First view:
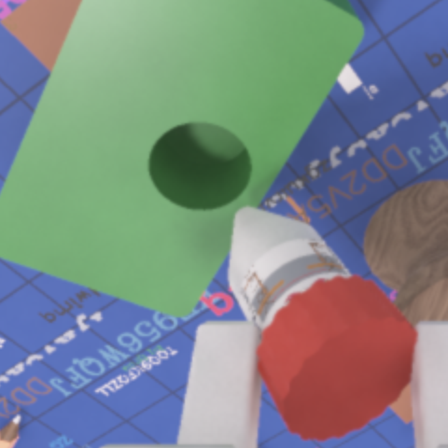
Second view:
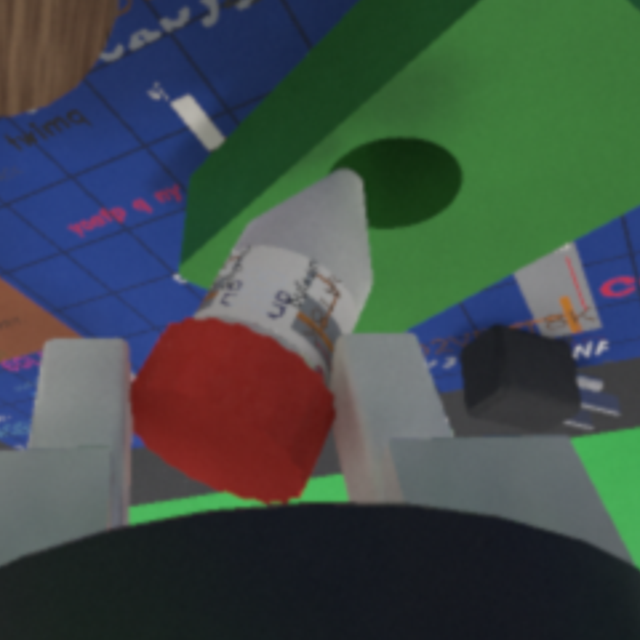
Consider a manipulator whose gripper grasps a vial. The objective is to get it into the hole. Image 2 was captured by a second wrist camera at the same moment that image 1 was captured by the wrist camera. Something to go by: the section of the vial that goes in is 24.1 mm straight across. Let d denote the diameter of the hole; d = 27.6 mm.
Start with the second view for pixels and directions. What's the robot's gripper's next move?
Swing the vial's back end 20° right and 7° away from the camera, pivoting on its tip. Move the vial 9 mm right and 13 mm away from the camera. Then guide it straight in.
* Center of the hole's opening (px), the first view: (200, 167)
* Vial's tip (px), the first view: (245, 216)
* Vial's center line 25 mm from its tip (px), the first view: (282, 271)
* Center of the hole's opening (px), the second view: (392, 186)
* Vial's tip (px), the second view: (346, 181)
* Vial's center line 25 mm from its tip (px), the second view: (297, 277)
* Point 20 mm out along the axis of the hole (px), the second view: (396, 265)
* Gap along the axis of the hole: 9 mm
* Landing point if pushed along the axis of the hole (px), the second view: (346, 144)
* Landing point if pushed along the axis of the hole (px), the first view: (246, 197)
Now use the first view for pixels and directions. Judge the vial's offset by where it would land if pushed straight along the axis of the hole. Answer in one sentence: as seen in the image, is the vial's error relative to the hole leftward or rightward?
Its error is rightward.
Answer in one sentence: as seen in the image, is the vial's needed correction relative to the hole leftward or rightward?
Its needed correction is leftward.
